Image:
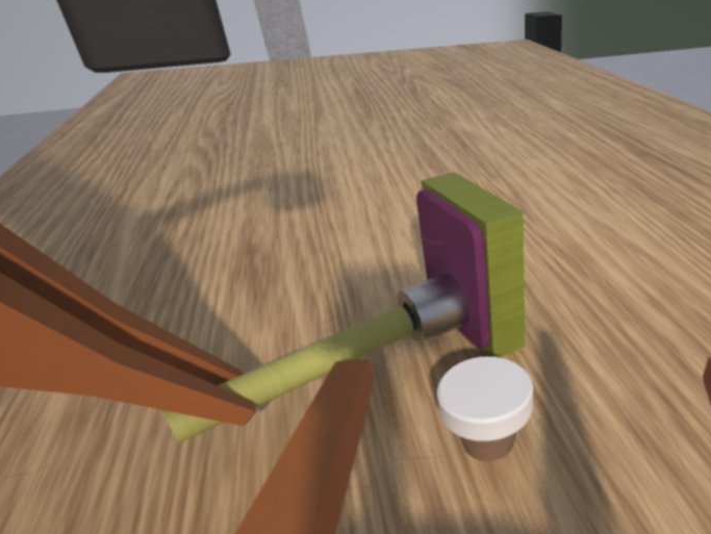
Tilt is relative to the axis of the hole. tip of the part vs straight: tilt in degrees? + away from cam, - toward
+4°
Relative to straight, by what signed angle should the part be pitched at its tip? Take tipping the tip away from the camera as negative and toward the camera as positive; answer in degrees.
+4°
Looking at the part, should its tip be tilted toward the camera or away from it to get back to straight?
toward
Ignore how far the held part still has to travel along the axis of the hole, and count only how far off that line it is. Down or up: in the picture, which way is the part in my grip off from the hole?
down
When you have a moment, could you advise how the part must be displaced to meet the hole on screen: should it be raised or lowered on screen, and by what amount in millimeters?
Raised, 1 mm
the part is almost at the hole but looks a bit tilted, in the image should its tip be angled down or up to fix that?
its tip should be angled down.
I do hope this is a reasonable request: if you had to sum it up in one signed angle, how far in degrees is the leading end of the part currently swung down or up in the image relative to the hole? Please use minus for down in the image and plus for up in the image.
+4°
